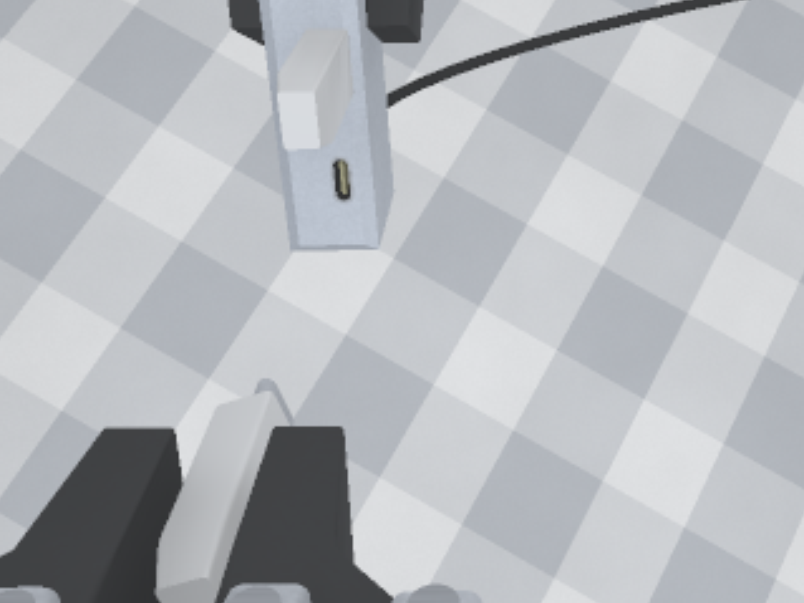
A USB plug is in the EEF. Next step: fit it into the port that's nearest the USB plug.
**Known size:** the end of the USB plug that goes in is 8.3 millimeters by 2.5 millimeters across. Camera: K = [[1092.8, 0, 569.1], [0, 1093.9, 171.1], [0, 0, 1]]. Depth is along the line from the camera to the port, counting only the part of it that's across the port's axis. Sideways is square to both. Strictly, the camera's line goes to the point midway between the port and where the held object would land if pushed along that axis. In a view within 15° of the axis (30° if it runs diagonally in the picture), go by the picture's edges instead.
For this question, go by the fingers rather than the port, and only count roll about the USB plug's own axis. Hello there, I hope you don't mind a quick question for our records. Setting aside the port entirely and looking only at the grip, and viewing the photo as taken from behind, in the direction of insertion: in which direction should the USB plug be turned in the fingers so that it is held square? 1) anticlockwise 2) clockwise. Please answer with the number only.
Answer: 2
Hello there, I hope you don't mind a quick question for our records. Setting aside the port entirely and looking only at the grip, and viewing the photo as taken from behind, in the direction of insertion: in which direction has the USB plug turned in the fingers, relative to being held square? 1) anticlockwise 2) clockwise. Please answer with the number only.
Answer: 1
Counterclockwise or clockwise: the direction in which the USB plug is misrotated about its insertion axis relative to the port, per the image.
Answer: counterclockwise
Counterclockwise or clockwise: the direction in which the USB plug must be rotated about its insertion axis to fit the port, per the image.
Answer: clockwise
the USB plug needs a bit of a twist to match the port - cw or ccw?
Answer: cw
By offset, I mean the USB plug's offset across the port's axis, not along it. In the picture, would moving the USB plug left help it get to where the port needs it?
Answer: Yes
